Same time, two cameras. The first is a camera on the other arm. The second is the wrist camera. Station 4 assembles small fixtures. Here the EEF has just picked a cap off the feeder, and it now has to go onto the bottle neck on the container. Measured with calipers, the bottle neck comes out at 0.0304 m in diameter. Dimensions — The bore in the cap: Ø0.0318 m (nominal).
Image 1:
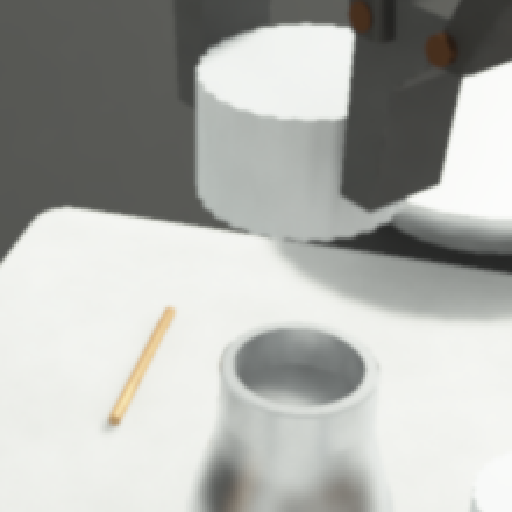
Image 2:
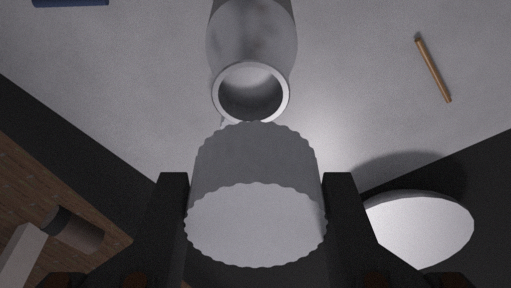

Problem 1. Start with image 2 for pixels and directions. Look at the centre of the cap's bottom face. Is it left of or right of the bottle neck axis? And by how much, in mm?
right, 2 mm
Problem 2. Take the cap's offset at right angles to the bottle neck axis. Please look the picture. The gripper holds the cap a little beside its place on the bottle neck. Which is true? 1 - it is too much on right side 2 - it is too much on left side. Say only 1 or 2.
1
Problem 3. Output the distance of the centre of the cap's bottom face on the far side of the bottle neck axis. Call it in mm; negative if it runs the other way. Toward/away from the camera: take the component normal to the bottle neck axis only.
-1
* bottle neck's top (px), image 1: [299, 365]
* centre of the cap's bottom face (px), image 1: [300, 185]
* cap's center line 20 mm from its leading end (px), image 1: [307, 81]
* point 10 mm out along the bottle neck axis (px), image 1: [302, 323]
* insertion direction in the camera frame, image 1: [0.06, 0.82, 0.57]
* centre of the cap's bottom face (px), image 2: [256, 168]
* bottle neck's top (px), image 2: [250, 96]
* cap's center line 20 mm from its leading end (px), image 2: [255, 223]
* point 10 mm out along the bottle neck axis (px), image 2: [250, 111]
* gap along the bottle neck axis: 39 mm
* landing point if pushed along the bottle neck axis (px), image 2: [255, 94]
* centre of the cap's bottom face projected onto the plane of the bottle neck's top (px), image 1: [289, 361]
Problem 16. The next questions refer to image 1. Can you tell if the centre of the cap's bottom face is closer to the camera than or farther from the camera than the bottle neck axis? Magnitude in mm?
farther, 1 mm
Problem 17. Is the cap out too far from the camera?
Yes
